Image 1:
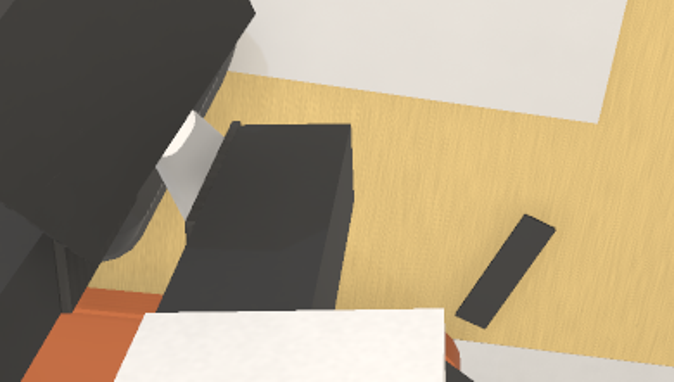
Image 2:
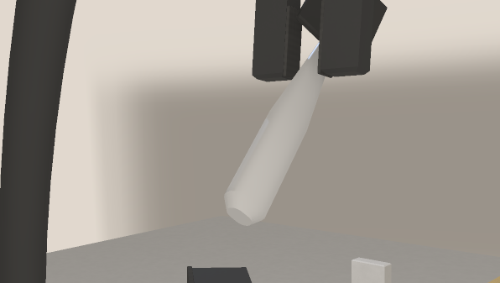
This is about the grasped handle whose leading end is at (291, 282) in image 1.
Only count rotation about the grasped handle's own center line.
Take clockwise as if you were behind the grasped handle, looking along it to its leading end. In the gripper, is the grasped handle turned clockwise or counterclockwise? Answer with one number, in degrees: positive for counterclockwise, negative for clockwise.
-28
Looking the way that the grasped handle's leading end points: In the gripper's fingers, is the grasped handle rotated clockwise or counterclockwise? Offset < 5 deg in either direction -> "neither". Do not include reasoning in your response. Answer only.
clockwise
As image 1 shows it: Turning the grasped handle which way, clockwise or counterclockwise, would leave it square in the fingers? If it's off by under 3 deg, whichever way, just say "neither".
counterclockwise
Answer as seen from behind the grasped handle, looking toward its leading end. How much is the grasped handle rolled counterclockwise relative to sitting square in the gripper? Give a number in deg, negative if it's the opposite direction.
-28
